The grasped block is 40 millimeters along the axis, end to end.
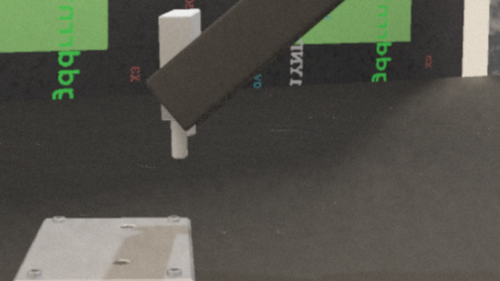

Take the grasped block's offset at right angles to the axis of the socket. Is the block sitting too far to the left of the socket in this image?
No

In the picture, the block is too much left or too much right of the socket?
Too much right

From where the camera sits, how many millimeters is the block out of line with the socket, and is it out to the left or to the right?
17.9 mm, to the right

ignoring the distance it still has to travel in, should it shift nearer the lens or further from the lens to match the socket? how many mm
nearer the lens, 2.5 mm

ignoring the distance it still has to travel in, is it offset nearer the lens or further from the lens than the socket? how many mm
further from the lens, 2.5 mm

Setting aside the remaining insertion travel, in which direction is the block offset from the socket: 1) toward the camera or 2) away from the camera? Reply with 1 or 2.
2

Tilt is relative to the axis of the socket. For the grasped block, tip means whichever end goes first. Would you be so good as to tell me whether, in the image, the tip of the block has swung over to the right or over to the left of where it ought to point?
It has swung 2° over to the right.

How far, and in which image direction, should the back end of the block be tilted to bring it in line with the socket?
2° to the right

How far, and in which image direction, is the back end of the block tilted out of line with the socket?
2° to the left
